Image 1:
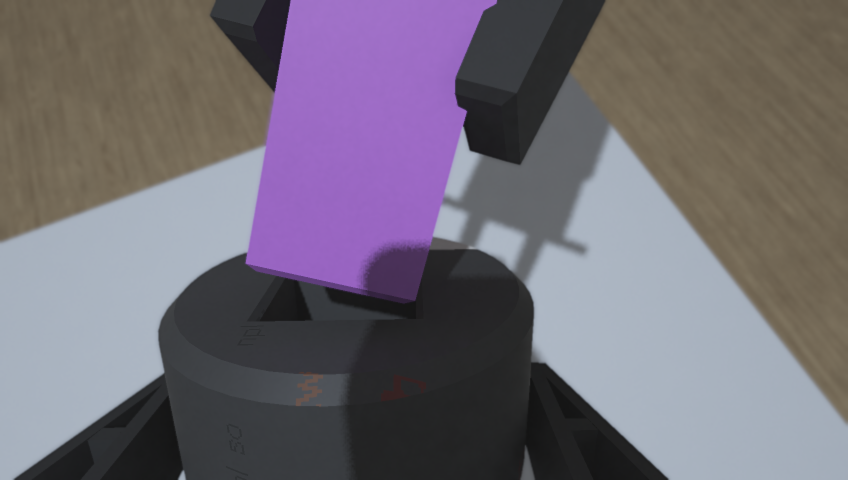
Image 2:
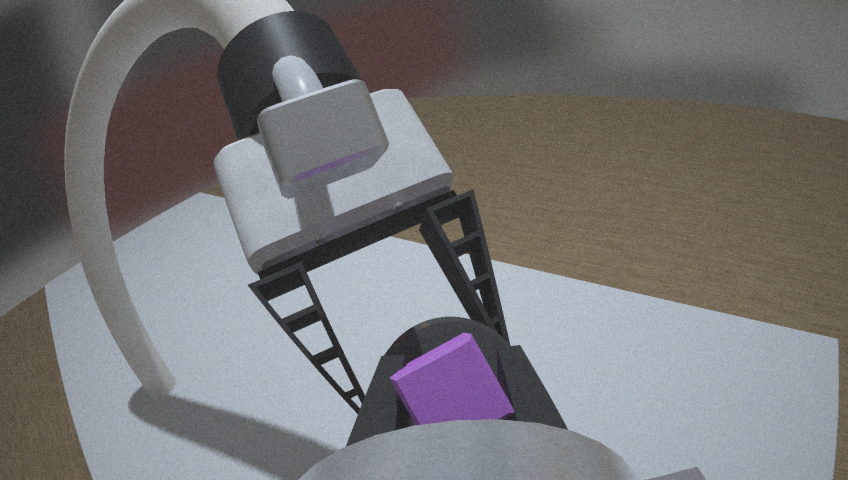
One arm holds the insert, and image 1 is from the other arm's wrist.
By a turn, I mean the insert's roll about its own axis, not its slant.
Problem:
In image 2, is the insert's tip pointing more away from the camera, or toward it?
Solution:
Away

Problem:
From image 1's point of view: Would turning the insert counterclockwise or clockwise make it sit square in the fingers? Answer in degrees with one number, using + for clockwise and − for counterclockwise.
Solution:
24

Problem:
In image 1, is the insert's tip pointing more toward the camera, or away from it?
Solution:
Away

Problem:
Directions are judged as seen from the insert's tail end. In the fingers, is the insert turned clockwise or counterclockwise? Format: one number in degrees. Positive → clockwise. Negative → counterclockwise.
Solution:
-24
